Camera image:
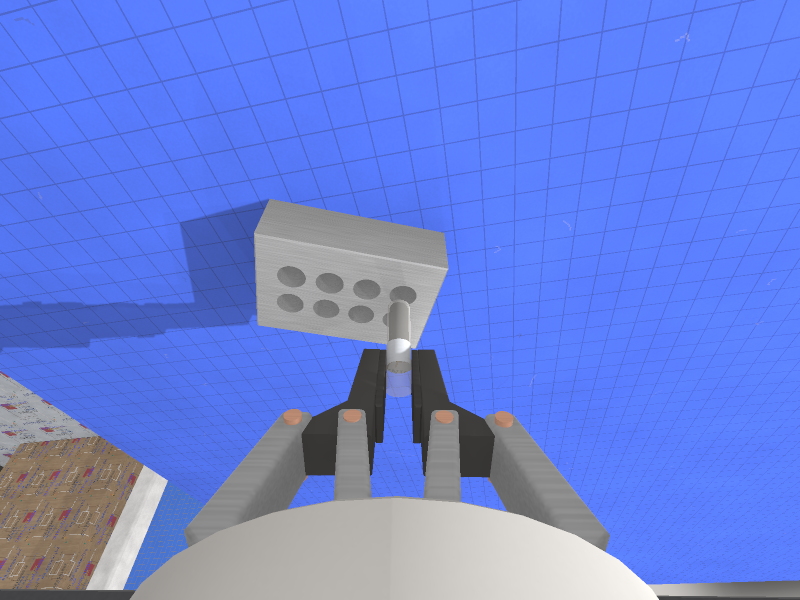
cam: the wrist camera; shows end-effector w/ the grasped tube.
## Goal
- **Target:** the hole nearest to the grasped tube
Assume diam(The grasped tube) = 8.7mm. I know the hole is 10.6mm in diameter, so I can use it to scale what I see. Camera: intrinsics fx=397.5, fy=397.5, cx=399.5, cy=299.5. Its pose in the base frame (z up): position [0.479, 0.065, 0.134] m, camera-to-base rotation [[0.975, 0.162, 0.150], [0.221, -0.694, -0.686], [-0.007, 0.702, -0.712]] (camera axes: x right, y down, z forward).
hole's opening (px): (403, 295)
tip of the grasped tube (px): (398, 305)
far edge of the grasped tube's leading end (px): (398, 311)
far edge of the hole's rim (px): (402, 305)
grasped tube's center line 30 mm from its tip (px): (398, 374)
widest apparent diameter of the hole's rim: 27 px
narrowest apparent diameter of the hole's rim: 19 px
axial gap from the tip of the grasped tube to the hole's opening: 2.5 mm
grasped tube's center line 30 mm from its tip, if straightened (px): (398, 369)
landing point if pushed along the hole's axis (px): (398, 301)
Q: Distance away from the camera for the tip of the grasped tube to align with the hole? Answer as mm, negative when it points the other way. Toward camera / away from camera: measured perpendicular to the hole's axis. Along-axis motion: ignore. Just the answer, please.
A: -3.0
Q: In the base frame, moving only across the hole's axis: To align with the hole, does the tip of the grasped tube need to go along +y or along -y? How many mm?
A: +y, 3.2 mm
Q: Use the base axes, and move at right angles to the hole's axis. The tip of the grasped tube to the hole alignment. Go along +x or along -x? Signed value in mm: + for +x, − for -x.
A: 0.9
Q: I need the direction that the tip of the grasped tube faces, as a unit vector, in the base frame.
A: [-0.03, 0.11, -0.99]
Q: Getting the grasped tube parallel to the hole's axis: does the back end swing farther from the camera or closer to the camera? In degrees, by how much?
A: closer, 6.6 degrees
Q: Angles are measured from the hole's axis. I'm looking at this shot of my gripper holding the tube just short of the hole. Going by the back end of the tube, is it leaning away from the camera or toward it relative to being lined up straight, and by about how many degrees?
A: Away from the camera, 6.6°
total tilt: 6.6 degrees
